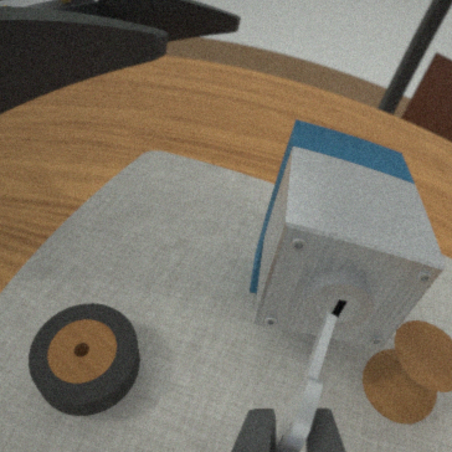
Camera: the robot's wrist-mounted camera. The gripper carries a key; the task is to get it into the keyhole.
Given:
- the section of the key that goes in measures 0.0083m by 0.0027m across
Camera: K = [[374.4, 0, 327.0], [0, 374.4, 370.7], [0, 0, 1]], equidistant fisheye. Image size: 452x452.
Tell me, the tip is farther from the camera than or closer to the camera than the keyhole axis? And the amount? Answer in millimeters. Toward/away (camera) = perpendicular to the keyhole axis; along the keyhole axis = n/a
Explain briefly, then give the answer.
Tip at (329, 316), keyhole at (338, 308)
Gap along the axis ≈ 6.2 mm
Pushed straight in, it lands at (329, 301)
Its miss has a component of 7.7 px closer to the camera
Scale that way ≈ 2.08 px/mm
Offset = 7.7 / 2.08 = 3.7 mm
=> closer, 3.7 mm
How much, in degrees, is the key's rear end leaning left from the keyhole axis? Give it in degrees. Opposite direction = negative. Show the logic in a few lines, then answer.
Tip at (329, 316)
30 mm back along its center line: (303, 397)
If it were straight, that would be at (333, 405)
The difference has a component of 29.8 px left
At about 3.88 px/mm, that's 29.8 / 3.88 = 7.7 mm
Its rear end leans asin(7.7 / 30) = 15° that way, so its tip points right
=> +15
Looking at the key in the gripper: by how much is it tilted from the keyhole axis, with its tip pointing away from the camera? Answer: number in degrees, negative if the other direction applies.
+6
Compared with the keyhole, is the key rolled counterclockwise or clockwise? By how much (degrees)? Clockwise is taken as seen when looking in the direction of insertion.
clockwise, 3 degrees
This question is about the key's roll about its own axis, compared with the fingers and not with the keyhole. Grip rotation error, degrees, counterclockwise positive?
-22°
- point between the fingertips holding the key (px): (290, 412)
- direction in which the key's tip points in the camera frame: [0.23, -0.78, 0.59]
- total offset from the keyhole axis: 4.7 mm
